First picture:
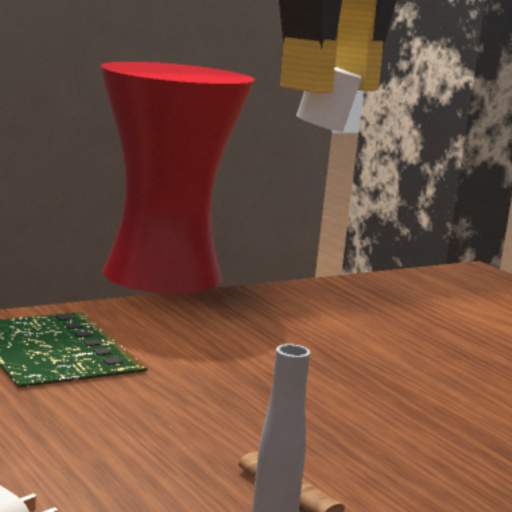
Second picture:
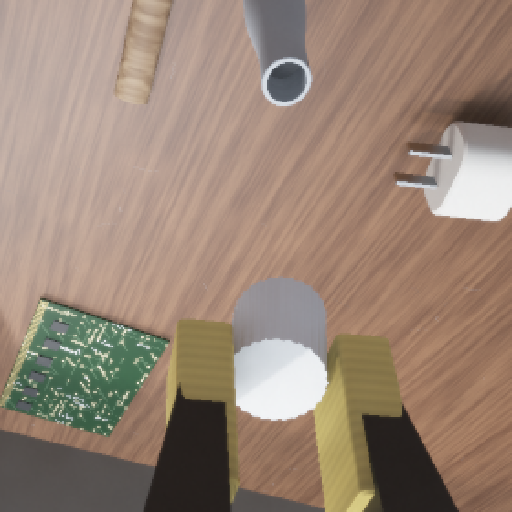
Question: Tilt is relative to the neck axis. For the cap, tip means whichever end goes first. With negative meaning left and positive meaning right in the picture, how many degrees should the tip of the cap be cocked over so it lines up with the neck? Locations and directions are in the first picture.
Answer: 12°

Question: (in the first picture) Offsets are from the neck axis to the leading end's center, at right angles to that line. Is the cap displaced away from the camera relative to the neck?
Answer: Yes
